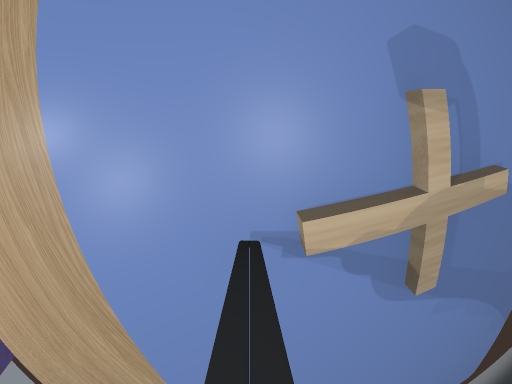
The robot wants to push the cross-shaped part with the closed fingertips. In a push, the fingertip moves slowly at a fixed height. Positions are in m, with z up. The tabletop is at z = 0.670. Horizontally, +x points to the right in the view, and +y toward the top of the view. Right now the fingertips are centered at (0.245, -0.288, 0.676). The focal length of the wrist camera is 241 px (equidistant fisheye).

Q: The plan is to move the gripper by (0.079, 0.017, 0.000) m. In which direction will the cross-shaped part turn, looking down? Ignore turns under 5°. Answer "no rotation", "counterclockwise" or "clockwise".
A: no rotation
